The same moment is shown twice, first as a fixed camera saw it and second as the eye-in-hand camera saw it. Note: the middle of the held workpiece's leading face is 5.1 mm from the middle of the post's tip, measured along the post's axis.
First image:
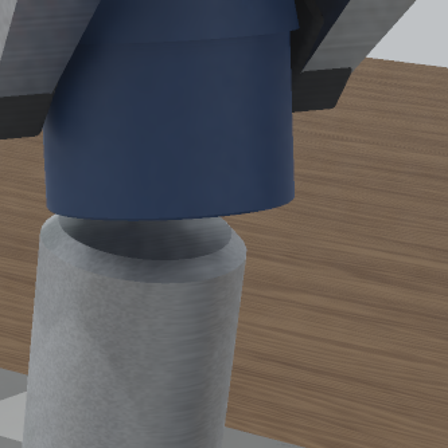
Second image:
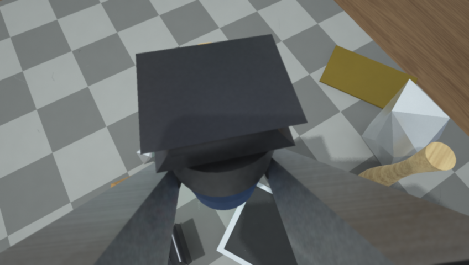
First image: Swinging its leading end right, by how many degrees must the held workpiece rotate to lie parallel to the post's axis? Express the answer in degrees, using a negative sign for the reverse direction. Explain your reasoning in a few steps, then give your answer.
Leading end at [170, 203]
20 mm back along its center line: [163, 29]
If it were straight, that would be at [188, 37]
The difference has a component of 26.1 px left
At about 8.87 px/mm, that's 26.1 / 8.87 = 2.9 mm
Its rear end leans asin(2.9 / 20) = 8° that way, so its leading end points right
So: -8
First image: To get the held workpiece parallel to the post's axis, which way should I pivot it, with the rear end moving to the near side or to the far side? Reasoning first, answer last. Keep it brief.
If it were straight, the held workpiece would be seen about 69° from end-on
It's seen about 82° from end-on
Its rear end leans 82 - 69 = 13° to the far side, so its leading end points to the near side
So: near side
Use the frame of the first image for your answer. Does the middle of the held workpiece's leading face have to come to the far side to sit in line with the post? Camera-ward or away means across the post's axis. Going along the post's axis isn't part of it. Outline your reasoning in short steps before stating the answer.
Leading end at [170, 203], post at [145, 225]
Gap along the axis ≈ 5.1 mm
Pushed straight on, it lands at [166, 243]
Its miss has a component of 15.8 px to the near side
Scale that way ≈ 3.23 px/mm
Offset = 15.8 / 3.23 = 4.9 mm
So: yes
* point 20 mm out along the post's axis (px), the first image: [162, 65]
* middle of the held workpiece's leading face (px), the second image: [223, 176]
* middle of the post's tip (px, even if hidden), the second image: [222, 164]
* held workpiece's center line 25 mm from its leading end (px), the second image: [221, 154]
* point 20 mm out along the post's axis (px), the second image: [222, 160]
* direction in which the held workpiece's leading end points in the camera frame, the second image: [-0.01, 0.46, 0.89]
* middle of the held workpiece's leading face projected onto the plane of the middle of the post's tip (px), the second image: [223, 177]
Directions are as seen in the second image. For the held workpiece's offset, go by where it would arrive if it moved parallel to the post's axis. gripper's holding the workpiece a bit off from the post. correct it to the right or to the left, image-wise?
to the left
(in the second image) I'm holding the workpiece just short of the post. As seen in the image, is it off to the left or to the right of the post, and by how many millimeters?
To the right, 0.6 mm
